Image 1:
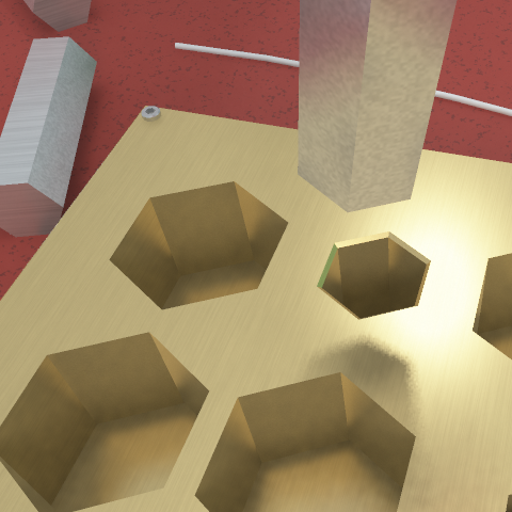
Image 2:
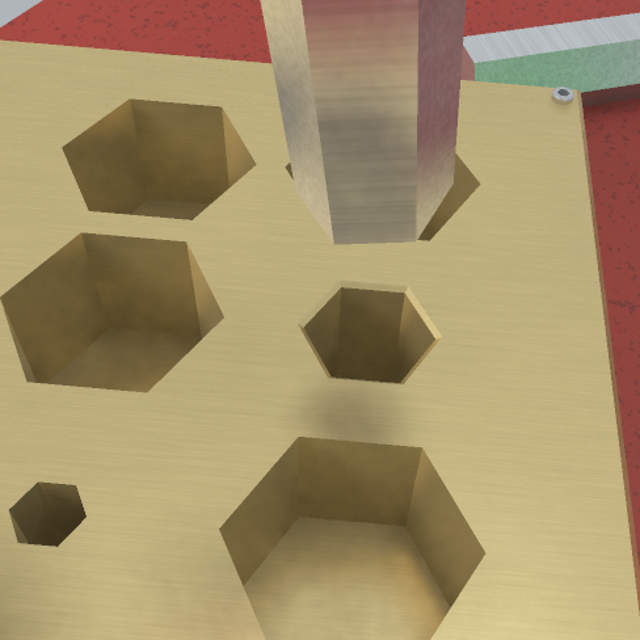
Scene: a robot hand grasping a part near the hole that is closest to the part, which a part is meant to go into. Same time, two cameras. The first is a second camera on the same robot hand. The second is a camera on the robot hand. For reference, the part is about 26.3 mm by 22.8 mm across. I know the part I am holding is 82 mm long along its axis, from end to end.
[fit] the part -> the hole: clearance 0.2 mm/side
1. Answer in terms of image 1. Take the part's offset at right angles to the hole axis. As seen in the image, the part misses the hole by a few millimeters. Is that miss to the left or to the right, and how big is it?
To the left, 1.8 mm
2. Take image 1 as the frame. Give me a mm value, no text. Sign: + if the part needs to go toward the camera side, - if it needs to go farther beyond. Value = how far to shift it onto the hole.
-1.2
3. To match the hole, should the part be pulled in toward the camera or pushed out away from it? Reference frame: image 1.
Pushed out
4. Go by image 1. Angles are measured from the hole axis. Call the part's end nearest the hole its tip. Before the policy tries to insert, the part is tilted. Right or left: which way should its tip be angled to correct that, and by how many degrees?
Right, 7 degrees
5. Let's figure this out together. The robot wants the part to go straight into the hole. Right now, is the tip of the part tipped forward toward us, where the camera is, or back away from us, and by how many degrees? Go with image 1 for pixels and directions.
Back away from us, 8 degrees.
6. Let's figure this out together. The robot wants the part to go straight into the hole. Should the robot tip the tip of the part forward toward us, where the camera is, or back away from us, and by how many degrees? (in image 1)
Forward toward us, 8 degrees.
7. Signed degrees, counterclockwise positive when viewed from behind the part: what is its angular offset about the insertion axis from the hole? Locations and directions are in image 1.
+4
